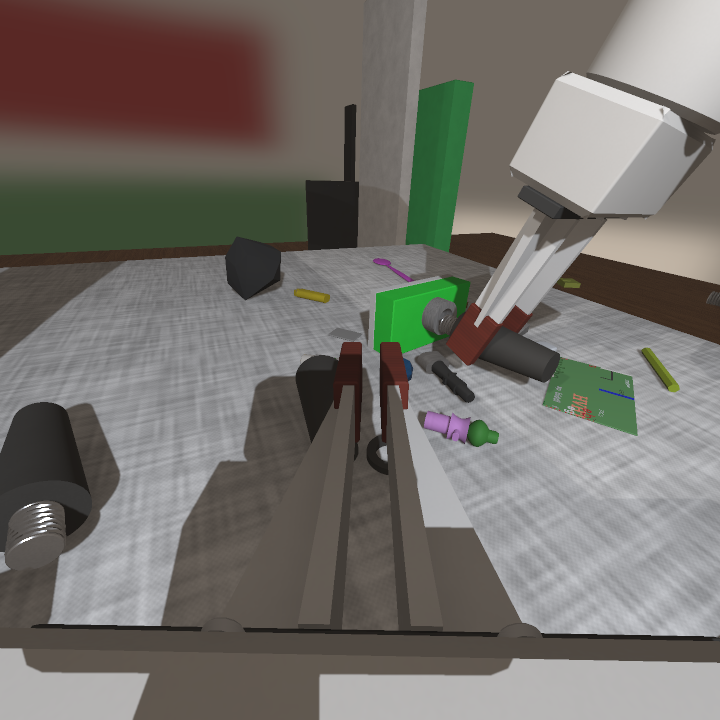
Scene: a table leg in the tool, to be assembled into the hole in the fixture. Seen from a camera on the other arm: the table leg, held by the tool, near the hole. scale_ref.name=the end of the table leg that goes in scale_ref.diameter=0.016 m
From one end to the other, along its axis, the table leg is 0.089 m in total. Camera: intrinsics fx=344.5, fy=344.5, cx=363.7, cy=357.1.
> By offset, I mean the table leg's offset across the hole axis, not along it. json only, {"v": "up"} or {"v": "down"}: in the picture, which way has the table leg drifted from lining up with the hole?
{"v": "down"}
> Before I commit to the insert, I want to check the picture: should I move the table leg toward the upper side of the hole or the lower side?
Move it toward the upper side in the picture.
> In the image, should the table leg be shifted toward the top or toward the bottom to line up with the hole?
Toward the top
